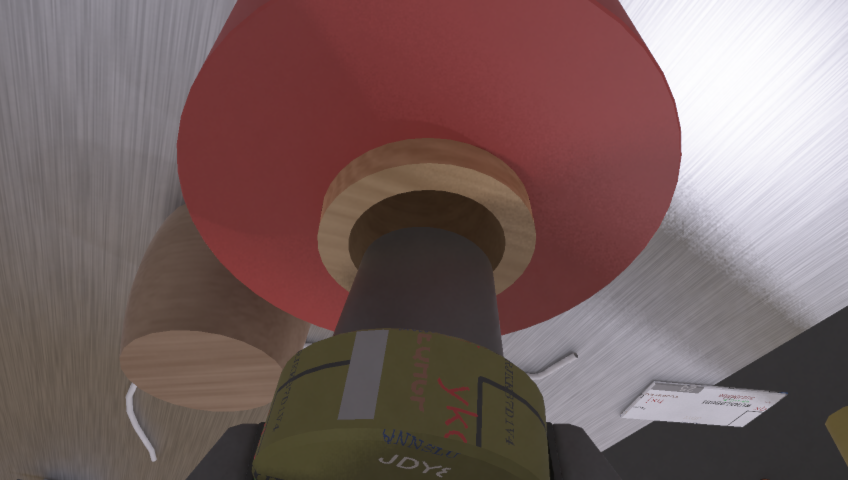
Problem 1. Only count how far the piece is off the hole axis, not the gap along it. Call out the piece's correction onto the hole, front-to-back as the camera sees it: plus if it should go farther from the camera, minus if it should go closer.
-4.3 mm
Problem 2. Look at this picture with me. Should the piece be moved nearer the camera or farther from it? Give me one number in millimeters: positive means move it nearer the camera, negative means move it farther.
+4.3 mm
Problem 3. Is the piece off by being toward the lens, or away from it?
Away from the lens, 4.3 mm.
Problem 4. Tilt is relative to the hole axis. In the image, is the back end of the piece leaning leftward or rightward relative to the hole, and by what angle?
Leftward, 6°
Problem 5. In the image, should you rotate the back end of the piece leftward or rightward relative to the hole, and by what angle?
Rightward, 6°
